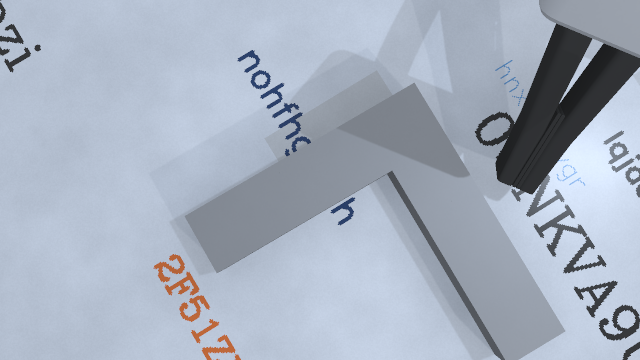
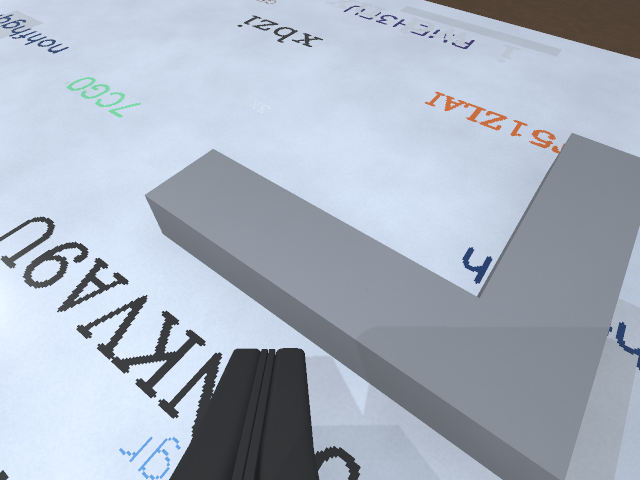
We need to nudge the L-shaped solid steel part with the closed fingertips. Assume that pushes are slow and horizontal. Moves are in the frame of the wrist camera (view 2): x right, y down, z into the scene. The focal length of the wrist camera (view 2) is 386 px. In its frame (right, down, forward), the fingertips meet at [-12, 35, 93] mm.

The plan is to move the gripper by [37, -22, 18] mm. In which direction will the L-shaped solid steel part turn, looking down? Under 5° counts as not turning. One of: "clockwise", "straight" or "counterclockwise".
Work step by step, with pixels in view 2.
The push goes from [269, 383] to [405, 284].
In view 2, it goes mostly right.
The center of mass is at [436, 266]. Projected to the push's height, it's at [438, 262].
The push's line passes through the center of mass.
Pushing right, through the center of mass, slides it with almost no turn.
Answer: straight
